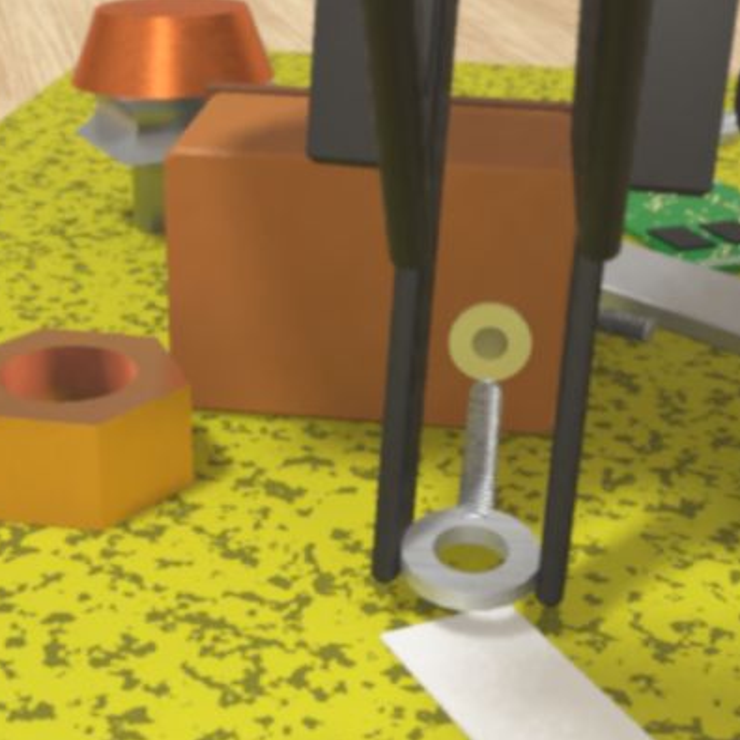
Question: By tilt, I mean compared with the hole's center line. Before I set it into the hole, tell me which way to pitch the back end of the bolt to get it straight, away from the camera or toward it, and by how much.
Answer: Toward the camera by 8.0°
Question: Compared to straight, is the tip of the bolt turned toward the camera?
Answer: Yes
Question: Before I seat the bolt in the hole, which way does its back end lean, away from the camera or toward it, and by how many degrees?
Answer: Away from the camera, by 8.0 degrees.
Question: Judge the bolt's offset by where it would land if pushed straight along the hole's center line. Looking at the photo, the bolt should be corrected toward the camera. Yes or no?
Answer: Yes
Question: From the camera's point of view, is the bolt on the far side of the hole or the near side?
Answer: The far side
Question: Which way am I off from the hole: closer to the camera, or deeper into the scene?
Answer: Deeper into the scene.
